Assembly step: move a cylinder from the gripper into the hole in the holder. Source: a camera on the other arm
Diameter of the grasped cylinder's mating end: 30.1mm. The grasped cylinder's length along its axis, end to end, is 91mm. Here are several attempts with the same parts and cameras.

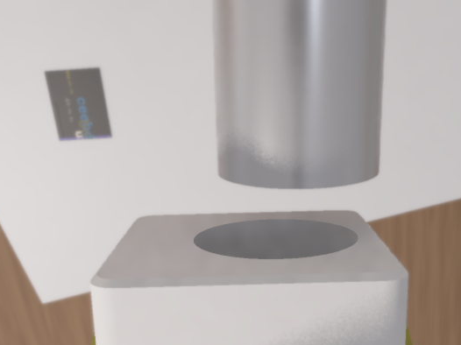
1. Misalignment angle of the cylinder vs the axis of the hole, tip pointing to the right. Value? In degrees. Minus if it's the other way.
0
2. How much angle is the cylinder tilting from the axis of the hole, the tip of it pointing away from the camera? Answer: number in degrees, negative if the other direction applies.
4
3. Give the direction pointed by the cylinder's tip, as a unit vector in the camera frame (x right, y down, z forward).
[0.02, 0.94, 0.34]
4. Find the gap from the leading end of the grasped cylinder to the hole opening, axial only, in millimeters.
12 mm

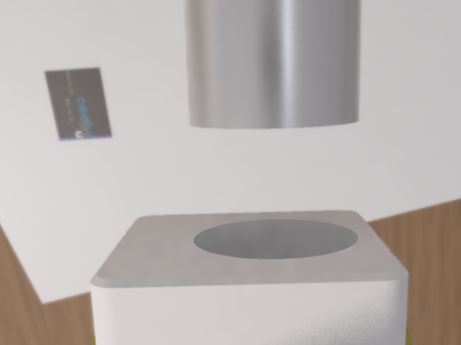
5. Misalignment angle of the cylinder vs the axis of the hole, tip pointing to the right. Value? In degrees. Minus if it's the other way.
0
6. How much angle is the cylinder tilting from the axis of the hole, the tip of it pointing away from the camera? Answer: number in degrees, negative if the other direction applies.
0
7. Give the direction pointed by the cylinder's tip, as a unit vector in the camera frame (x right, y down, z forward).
[0.03, 0.96, 0.27]
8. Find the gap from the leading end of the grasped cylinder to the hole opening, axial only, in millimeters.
21 mm

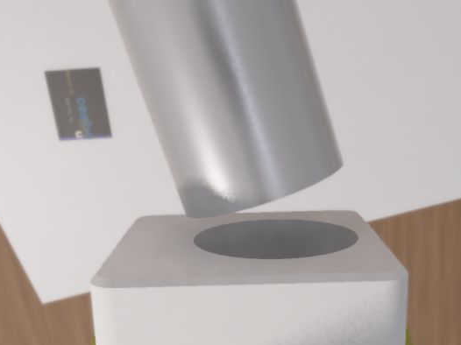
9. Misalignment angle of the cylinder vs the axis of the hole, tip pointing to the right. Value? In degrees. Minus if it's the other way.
17
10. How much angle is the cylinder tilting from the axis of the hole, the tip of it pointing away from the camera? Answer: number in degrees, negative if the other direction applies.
1
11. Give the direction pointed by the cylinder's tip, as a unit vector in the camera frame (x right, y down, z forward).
[0.32, 0.91, 0.27]
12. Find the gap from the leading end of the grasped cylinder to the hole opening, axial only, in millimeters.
10 mm

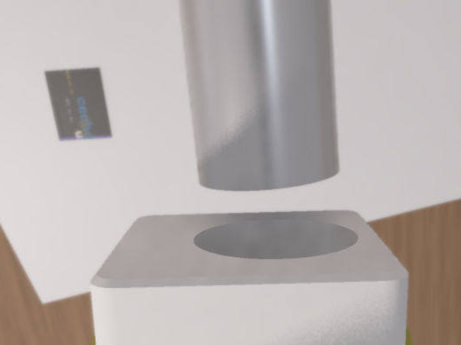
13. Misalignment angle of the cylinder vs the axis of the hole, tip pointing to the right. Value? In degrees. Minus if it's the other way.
4
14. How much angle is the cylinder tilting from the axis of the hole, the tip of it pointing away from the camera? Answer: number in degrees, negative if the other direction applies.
3
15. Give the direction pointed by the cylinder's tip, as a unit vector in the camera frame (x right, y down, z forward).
[0.09, 0.94, 0.32]
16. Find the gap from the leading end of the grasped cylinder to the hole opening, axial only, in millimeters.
9 mm

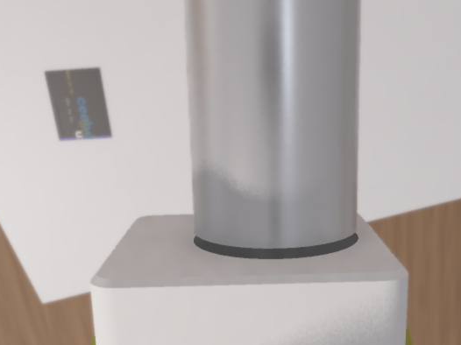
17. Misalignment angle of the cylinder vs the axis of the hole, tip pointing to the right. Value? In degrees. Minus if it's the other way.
0
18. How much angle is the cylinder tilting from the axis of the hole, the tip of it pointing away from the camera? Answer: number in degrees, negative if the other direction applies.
0
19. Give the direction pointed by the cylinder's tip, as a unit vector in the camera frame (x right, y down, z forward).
[0.03, 0.96, 0.28]
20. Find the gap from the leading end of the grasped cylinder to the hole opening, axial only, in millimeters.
2 mm

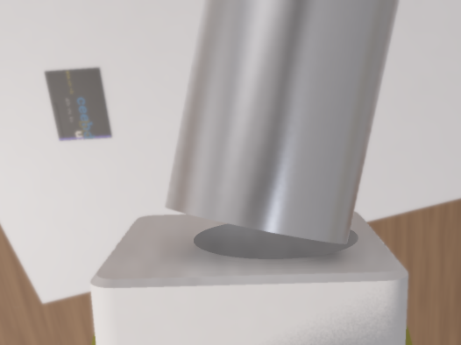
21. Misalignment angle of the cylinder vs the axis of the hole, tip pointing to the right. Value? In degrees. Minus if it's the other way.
-13
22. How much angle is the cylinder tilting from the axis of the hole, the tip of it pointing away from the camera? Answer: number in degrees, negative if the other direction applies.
-11
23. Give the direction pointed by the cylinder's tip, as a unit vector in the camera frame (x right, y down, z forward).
[-0.20, 0.98, 0.10]
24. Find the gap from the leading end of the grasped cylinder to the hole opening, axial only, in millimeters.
6 mm
